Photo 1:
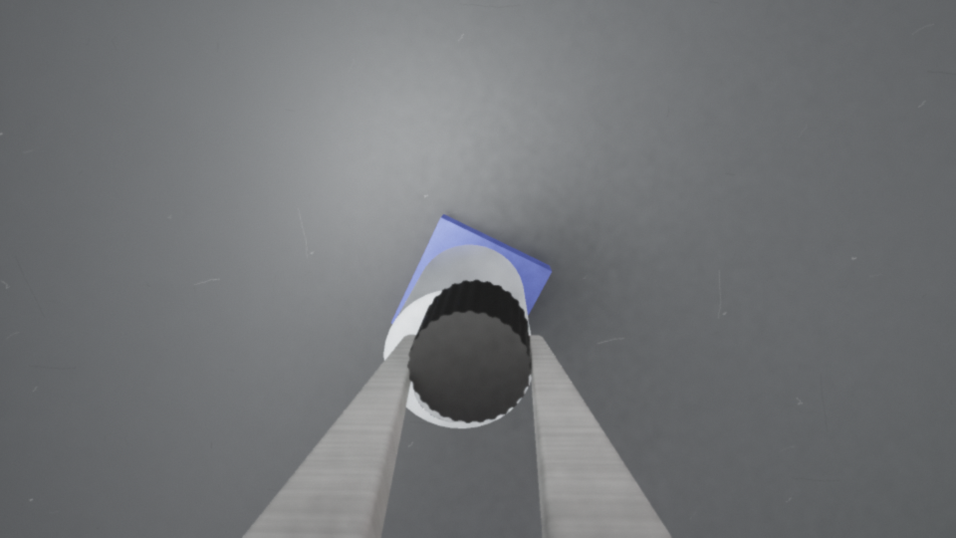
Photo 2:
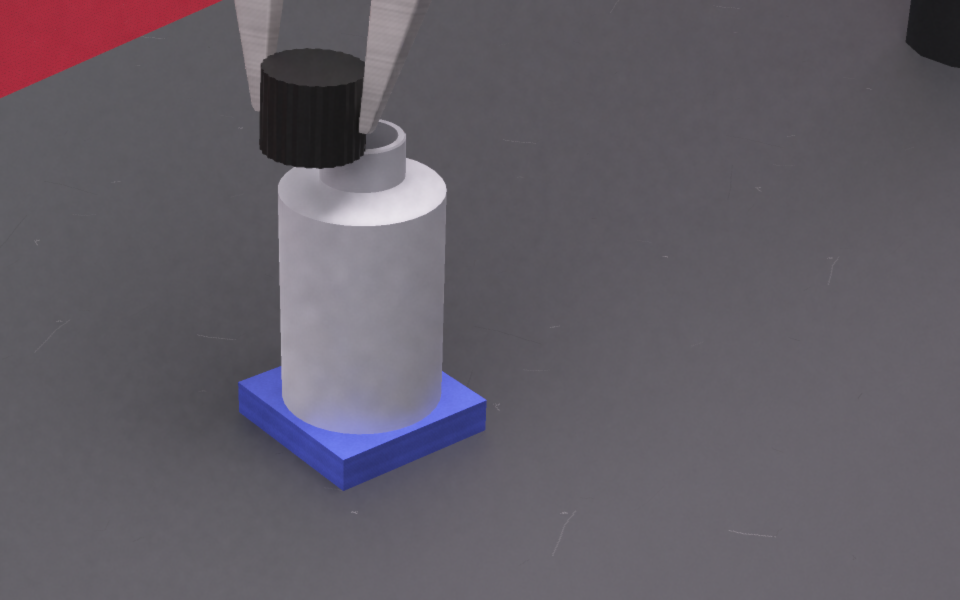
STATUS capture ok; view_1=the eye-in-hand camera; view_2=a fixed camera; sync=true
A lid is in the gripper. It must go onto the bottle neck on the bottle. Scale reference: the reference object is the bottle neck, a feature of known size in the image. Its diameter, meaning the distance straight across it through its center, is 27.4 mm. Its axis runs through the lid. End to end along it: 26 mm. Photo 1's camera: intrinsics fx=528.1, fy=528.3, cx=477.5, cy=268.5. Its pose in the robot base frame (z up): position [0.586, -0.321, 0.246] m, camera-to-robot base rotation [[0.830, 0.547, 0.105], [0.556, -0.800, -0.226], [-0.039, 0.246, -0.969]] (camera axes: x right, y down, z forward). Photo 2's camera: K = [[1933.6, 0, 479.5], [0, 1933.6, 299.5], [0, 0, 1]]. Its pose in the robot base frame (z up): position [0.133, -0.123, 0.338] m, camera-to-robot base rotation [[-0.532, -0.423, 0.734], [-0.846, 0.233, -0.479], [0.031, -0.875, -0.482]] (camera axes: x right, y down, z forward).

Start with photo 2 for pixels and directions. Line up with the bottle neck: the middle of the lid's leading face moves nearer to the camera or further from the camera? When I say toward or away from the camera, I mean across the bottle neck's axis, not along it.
Further
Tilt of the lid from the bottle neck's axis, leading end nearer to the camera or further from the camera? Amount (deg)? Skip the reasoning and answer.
Nearer, 1 degree
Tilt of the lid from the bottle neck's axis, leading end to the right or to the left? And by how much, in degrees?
Left, 2 degrees
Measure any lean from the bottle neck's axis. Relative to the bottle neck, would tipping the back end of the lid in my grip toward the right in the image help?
No
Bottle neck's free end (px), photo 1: [454, 385]
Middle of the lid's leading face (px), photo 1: [475, 329]
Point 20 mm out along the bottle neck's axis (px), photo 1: [448, 417]
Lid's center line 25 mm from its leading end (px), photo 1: [469, 367]
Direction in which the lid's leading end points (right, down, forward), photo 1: [0.06, -0.28, 0.96]
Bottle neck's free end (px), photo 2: [362, 134]
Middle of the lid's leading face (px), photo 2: [312, 147]
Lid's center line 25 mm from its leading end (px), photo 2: [314, 70]
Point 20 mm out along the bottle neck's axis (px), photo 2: [362, 74]
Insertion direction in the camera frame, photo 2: [-0.03, 0.88, 0.48]
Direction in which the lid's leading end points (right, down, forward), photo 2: [-0.07, 0.89, 0.46]
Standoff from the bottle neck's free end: 2.0 mm
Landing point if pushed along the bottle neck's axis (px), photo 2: [312, 153]
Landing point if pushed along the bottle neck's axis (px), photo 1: [475, 327]
